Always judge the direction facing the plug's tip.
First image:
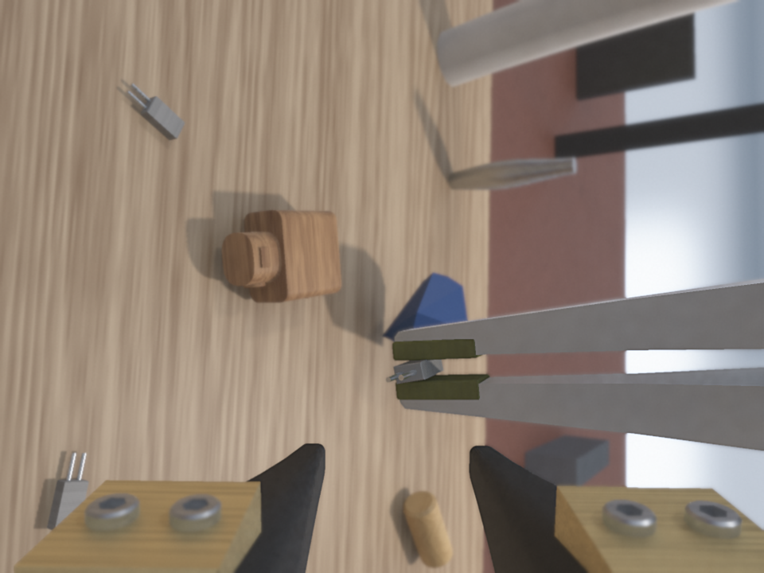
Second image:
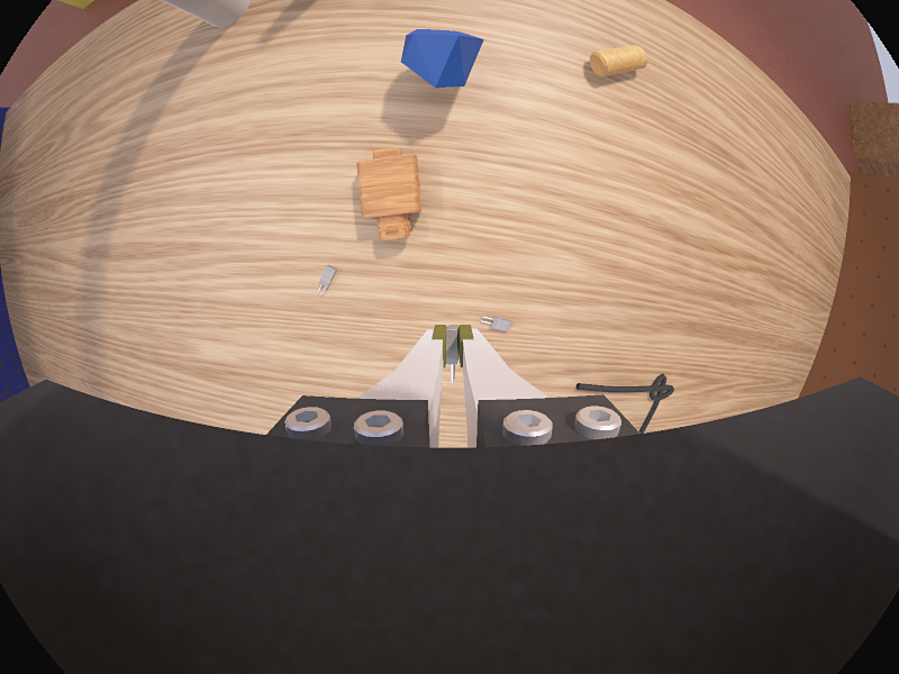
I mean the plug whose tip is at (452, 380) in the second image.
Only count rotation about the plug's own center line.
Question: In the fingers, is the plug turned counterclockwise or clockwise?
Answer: Counterclockwise
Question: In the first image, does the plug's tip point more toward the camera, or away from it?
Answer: Toward
